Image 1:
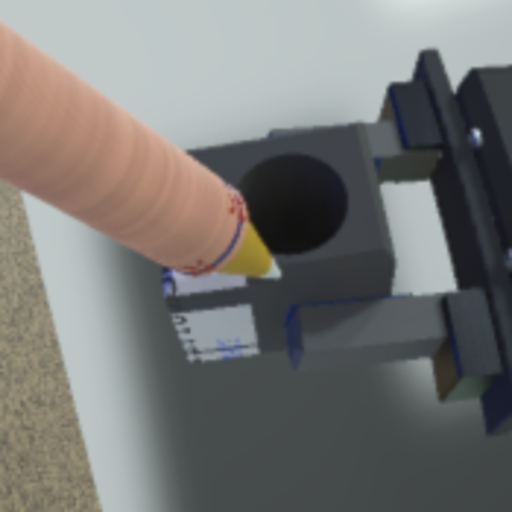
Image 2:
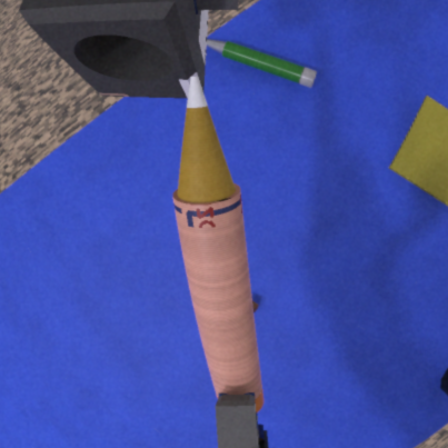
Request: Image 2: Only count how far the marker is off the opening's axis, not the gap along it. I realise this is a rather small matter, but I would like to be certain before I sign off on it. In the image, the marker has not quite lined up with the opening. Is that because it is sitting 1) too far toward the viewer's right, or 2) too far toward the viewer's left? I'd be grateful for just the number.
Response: 1
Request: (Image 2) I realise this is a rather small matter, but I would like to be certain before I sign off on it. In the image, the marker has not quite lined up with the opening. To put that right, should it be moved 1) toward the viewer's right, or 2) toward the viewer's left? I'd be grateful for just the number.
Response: 2
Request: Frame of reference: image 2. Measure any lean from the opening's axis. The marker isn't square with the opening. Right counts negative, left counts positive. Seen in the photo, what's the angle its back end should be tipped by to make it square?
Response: 11°
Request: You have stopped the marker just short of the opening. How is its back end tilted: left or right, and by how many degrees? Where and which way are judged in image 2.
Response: Right, 11°
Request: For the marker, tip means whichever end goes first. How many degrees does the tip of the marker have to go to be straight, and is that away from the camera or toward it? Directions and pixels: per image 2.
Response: 21°, away from the camera
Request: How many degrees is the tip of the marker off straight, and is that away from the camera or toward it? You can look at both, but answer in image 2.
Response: 21°, toward the camera
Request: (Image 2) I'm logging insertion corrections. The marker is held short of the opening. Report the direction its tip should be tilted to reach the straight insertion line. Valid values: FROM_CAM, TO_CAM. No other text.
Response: FROM_CAM
